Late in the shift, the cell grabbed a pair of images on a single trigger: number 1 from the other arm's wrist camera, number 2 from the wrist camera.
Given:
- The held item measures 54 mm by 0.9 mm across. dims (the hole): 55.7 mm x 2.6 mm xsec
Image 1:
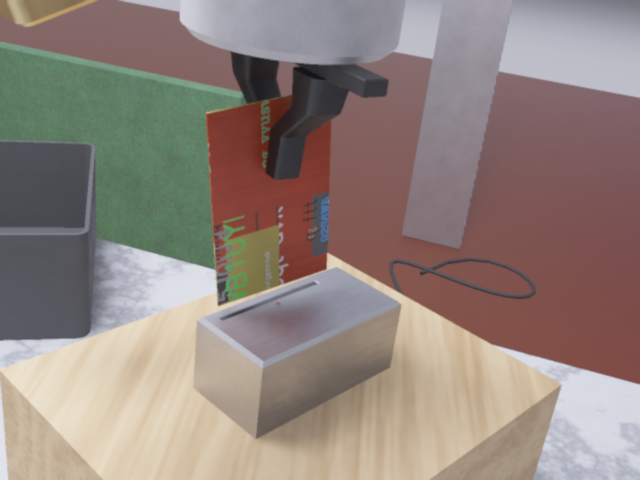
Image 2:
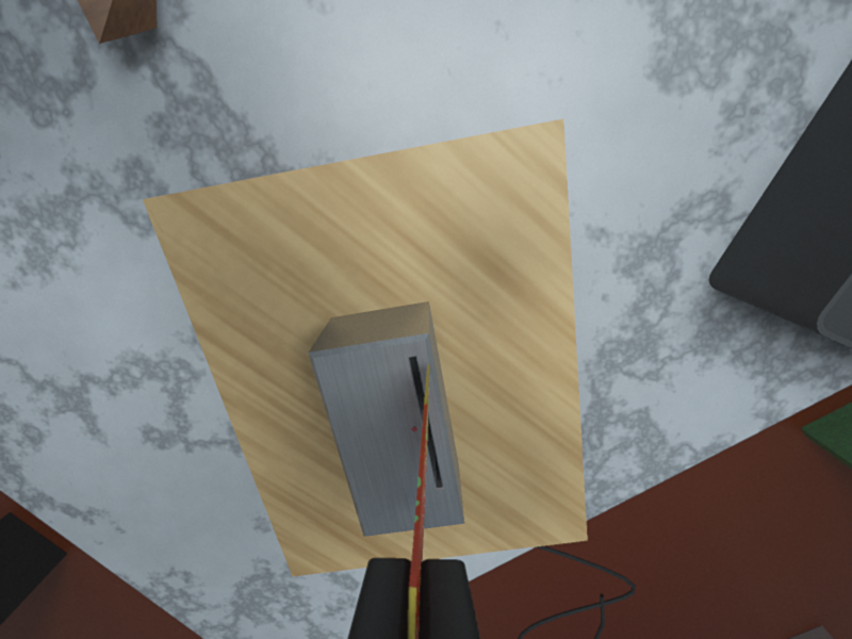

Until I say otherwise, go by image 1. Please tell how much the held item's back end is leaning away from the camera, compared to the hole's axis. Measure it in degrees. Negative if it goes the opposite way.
-5

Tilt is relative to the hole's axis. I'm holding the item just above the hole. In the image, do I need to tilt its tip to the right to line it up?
No

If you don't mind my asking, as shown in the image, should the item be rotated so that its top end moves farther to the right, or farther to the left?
Its top end should move 5° farther to the right.

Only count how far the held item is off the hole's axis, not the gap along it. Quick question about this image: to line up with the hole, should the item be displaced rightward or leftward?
It should be displaced leftward.

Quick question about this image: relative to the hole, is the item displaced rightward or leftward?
It's displaced rightward.

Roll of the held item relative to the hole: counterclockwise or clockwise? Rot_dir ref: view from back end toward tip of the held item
Clockwise
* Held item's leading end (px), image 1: (274, 287)
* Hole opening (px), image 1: (271, 299)
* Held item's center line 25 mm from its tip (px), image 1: (273, 237)
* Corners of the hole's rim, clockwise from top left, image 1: (218, 317), (314, 280), (318, 283), (222, 320)
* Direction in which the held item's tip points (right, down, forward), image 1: [-0.02, 0.85, 0.52]
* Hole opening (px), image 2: (426, 427)
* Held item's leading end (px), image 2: (426, 439)
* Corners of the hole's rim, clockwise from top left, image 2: (408, 358), (416, 356), (442, 487), (436, 488)
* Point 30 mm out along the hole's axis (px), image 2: (426, 488)
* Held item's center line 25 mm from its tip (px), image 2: (423, 483)
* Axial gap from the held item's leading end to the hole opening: 6 mm
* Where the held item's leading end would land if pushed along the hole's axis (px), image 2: (426, 428)
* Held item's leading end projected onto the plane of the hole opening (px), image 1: (272, 299)
